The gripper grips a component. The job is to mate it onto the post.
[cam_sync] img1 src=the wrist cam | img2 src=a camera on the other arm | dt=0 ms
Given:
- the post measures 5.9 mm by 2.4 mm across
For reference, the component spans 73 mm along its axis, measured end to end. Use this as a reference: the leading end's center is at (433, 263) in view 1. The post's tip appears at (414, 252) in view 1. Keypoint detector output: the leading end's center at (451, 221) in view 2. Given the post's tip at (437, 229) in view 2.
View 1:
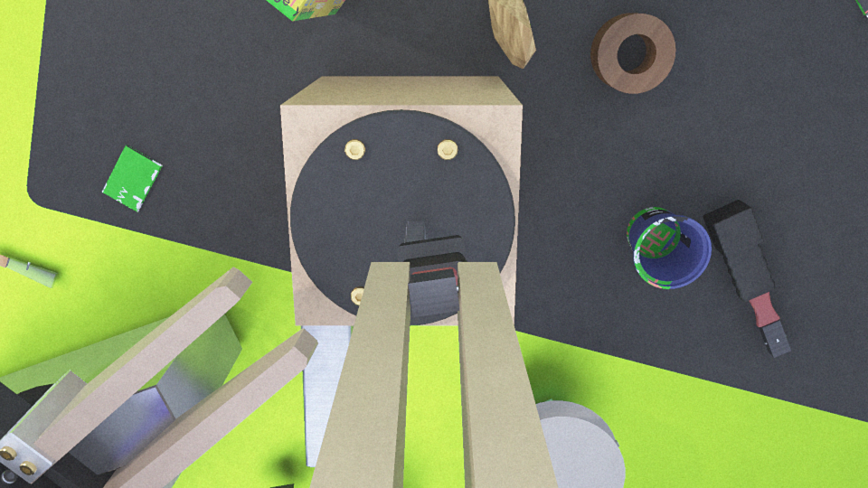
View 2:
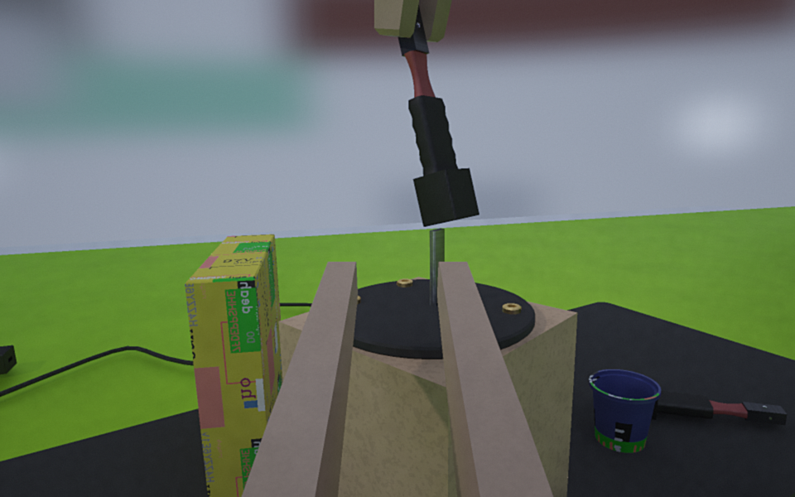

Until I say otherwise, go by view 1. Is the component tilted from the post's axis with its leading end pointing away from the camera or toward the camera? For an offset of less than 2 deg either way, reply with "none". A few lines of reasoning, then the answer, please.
If it were straight, the component would be seen about 20° from end-on
It's seen about 5° from end-on
Its back end leans 20 - 5 = 15° toward the camera, so its leading end points away from the camera
Answer: away
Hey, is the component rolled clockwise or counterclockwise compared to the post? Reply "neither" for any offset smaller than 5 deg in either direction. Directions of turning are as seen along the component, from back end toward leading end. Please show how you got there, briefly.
Across its leading end, its midline runs from (402, 267) to (464, 258)
Matched to the post, that would run from (402, 263) to (464, 263)
So it's rolled about 8° counterclockwise
Answer: counterclockwise
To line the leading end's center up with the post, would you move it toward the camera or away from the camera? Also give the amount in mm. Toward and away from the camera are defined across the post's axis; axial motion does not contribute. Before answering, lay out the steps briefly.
View 1: leading end at (433, 263), post at (414, 252)
View 2: leading end at (451, 221), post at (437, 229)
Let g be the gap along the axis, d the offset away from view 1's camera, and s the offset to the right in view 1
s ≈ 5.4 mm
In view 1 it looks 2.4 mm out along the axis: 0.33 g + 0.94 d - 0.04 s = 2.4
In view 2 it looks 2.9 mm out along the axis: 0.98 g - 0.12 d + 0.14 s = 2.9
Solving: g = 2.4 mm, d = 1.9 mm
Answer: toward, 1.9 mm
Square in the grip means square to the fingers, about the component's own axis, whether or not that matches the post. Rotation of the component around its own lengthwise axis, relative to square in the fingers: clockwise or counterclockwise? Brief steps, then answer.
Across its leading end, its midline runs from (402, 267) to (464, 258)
Square in the fingers, that would run from (402, 263) to (464, 263)
So it's rolled about 8° counterclockwise
Answer: counterclockwise
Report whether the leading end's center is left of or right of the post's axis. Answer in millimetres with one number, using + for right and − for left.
5.4
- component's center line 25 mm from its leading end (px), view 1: (433, 271)
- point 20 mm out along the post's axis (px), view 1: (412, 279)
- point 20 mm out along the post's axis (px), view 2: (437, 169)
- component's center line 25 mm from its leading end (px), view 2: (436, 148)
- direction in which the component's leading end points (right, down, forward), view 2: [0.22, 0.98, 0.03]
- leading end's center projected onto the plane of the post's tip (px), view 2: (451, 228)
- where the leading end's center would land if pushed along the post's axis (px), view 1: (433, 260)
